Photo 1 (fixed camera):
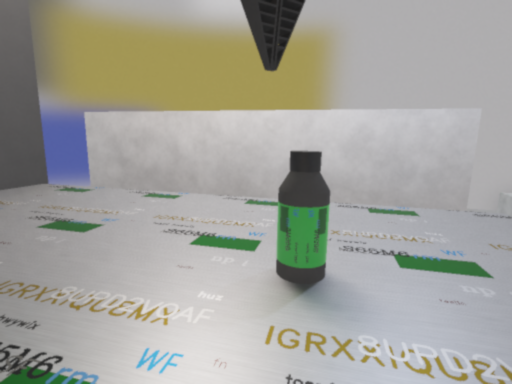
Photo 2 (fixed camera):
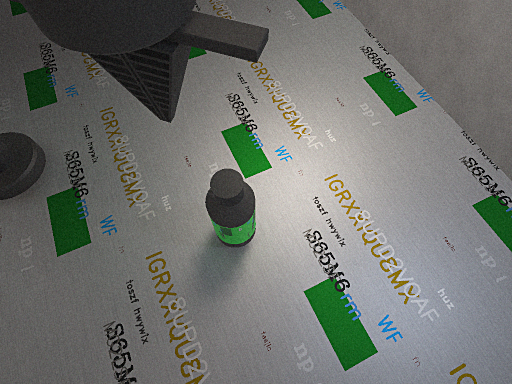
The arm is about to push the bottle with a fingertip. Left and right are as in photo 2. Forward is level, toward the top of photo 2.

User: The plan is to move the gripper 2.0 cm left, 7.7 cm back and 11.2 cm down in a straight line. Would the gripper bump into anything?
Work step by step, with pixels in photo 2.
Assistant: Path of the gripper's tip: (167, 118) to (168, 270)
Height above the table: 17.8 cm to 6.6 cm
Nothing is in the way.
Answer: No.
